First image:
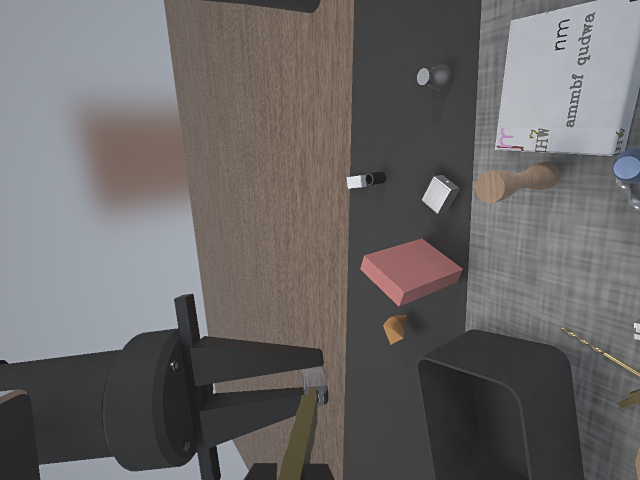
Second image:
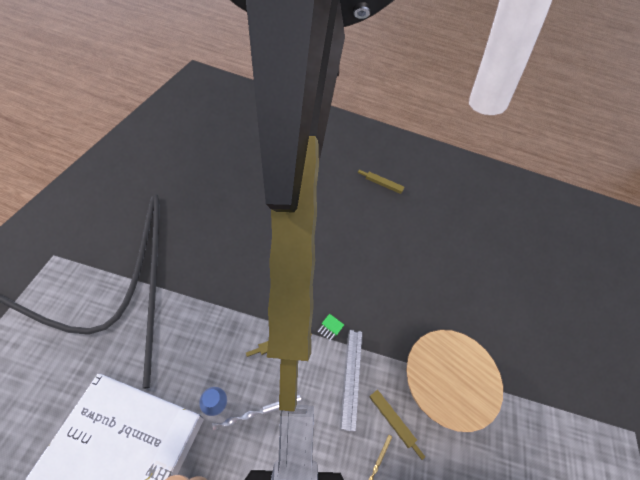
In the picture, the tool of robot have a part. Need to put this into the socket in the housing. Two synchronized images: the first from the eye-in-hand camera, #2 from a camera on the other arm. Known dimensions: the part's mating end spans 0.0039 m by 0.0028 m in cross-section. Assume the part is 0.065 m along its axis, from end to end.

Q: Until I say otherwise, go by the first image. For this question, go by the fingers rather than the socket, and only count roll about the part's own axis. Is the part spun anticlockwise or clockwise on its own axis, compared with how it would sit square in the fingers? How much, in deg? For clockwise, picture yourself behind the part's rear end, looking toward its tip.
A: anticlockwise, 2°

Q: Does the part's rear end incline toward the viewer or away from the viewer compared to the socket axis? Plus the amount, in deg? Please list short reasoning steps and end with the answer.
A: If it were straight, the part would be seen about 24° from end-on
It's seen about 26° from end-on
Its rear end leans 26 - 24 = 2° away from the viewer, so its tip points toward the viewer
Answer: away, 2°

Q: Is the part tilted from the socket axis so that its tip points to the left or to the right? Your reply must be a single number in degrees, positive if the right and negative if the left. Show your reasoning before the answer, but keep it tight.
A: Tip at (313, 391)
30 mm back along its center line: (303, 436)
If it were straight, that would be at (314, 435)
The difference has a component of 11.1 px to the left
At about 3.25 px/mm, that's 11.1 / 3.25 = 3.4 mm
Its rear end leans asin(3.4 / 30) = 7° that way, so its tip points to the right
Answer: +7

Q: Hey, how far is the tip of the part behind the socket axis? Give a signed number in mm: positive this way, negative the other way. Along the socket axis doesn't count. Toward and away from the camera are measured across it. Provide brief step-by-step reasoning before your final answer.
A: The first image: tip at (313, 391), socket at (314, 397)
The second image: tip at (287, 408), socket at (297, 410)
Let g be the gap along the axis, d the offset away from the first image's camera, and s the offset to the right in the first image
s ≈ -0.3 mm
In the first image it looks -2.0 mm out along the axis: 0.42 g + 0.91 d = -2.0
In the second image it looks 0.5 mm out along the axis: 0.92 g - 0.06 d + 0.38 s = 0.5
Solving: g = 0.5 mm, d = -2.4 mm
Answer: -2.4

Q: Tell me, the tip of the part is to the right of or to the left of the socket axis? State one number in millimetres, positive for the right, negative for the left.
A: -0.3

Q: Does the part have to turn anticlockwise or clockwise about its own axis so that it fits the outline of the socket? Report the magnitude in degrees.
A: anticlockwise, 8°
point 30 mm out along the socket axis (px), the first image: (315, 441)
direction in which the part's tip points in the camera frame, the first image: [0.09, -0.04, 1.00]
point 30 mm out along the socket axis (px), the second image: (302, 288)
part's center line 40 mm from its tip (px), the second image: (293, 246)
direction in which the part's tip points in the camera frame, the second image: [-0.04, 1.00, 0.06]
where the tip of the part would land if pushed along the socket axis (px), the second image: (287, 410)
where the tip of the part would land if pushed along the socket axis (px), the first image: (313, 391)

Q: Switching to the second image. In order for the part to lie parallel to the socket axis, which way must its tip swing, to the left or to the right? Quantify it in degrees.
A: 0°
